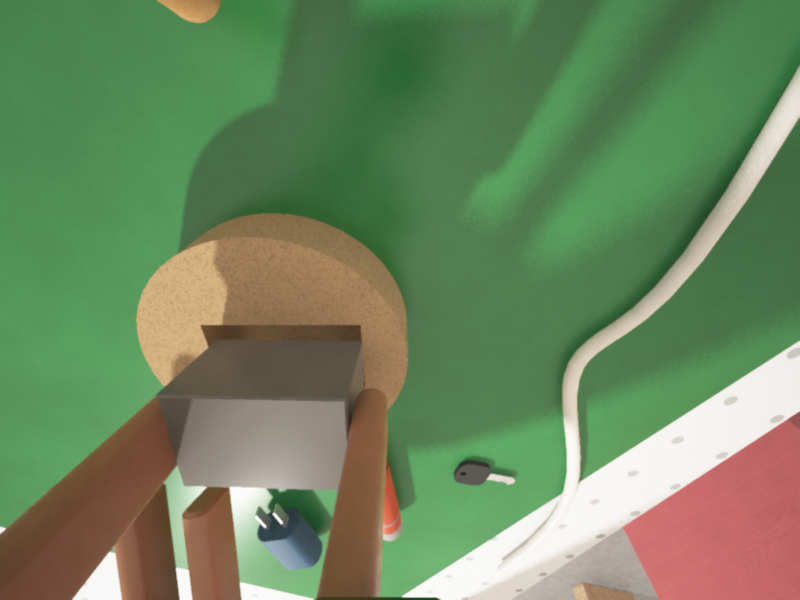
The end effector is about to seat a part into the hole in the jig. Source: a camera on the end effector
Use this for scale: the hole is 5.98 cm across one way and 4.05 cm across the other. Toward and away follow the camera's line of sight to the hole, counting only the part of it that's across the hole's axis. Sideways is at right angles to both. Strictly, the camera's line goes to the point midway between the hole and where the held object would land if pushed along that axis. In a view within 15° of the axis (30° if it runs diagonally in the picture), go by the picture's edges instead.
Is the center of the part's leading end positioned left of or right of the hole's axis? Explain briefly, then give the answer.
Leading end at [295, 379], hole at [289, 365]
Gap along the axis ≈ 5.0 mm
Pushed straight in, it lands at [298, 370]
Its miss has a component of 10.0 px right
Scale that way ≈ 2.53 px/mm
Offset = 10.0 / 2.53 = 4.0 mm
So: Right

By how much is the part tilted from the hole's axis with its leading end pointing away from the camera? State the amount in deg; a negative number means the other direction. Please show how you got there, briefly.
Leading end at [295, 379]
30 mm back along its center line: [265, 434]
If it were straight, that would be at [270, 447]
The difference has a component of 9.0 px toward the camera
At about 1.97 px/mm, that's 9.0 / 1.97 = 4.6 mm
Its back end leans asin(4.6 / 30) = 9° that way, so its leading end points away from the camera
So: 9

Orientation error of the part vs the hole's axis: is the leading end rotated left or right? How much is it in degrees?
Right, 6°

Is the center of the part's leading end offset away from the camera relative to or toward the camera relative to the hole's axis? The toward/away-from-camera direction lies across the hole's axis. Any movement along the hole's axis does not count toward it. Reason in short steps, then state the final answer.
Leading end at [295, 379], hole at [289, 365]
Gap along the axis ≈ 5.0 mm
Pushed straight in, it lands at [298, 370]
Its miss has a component of 2.0 px away from the camera
Scale that way ≈ 1.81 px/mm
Offset = 2.0 / 1.81 = 1.1 mm
So: Away

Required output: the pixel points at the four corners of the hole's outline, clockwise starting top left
[200, 324], [360, 325], [366, 401], [228, 401]

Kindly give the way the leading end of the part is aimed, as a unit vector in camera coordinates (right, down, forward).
[0.03, -0.36, 0.93]

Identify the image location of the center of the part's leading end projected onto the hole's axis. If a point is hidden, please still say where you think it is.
[285, 374]
